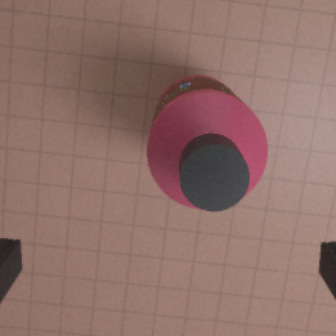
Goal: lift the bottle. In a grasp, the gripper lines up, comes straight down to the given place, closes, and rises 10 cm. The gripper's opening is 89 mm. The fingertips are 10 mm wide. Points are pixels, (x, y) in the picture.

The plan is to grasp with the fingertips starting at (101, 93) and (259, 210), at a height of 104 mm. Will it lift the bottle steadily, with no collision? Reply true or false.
true
